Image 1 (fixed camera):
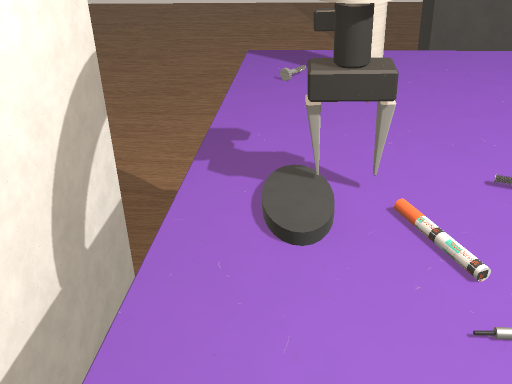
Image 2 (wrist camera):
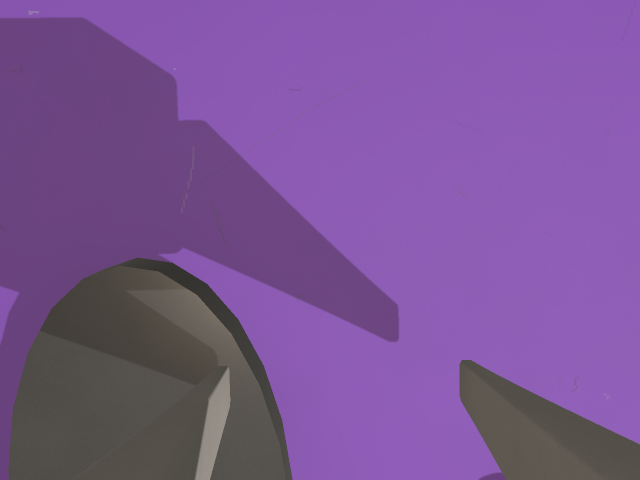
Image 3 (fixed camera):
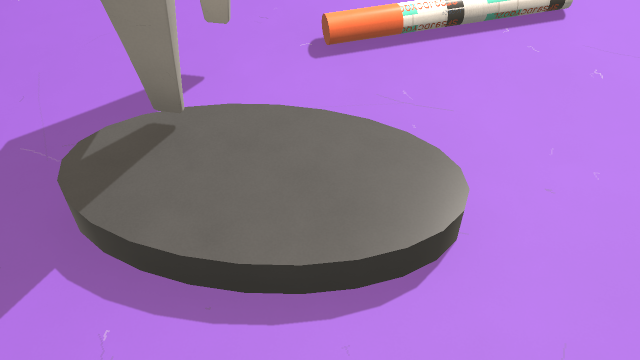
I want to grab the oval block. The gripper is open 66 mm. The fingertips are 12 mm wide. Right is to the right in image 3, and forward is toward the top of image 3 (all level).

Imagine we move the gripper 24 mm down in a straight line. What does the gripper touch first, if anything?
The oval block
